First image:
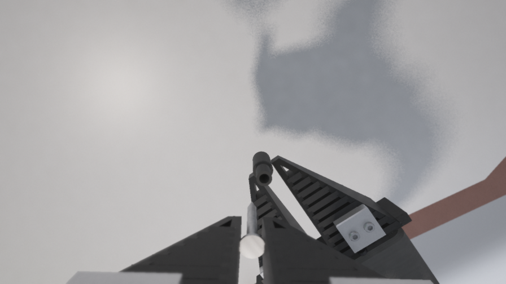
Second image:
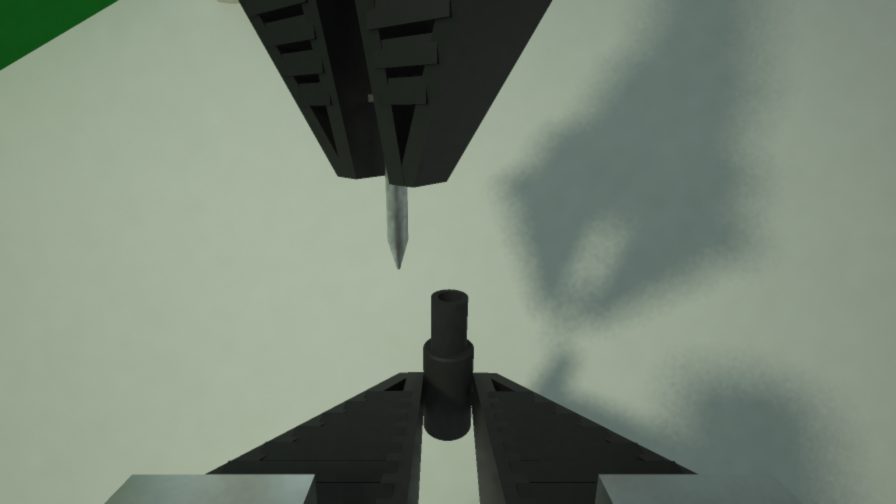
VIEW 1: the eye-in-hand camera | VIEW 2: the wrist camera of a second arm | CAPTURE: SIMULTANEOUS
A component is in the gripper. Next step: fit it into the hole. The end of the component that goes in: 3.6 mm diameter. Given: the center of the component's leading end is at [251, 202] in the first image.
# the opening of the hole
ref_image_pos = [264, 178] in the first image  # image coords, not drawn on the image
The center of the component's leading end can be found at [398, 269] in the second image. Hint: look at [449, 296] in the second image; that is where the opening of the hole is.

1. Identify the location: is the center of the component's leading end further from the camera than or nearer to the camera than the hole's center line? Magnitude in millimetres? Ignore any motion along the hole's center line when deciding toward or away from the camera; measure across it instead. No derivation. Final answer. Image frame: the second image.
2.9 mm nearer
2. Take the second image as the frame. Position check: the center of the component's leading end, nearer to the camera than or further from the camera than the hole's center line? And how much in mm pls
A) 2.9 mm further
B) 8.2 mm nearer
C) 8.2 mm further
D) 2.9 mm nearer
D
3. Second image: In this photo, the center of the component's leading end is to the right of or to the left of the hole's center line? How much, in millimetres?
9.3 mm left
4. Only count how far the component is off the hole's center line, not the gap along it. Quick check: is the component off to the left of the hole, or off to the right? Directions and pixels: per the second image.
It's off to the left.
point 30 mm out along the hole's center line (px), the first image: [269, 213]
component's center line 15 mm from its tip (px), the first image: [251, 222]
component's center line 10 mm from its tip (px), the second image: [397, 213]
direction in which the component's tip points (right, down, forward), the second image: [-0.02, 0.95, 0.32]
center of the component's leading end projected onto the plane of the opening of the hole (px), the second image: [399, 303]
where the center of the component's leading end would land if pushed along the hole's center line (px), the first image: [251, 195]
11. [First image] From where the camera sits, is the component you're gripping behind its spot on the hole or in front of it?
Behind
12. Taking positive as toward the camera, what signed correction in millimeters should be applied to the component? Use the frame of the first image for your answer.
+7.6 mm
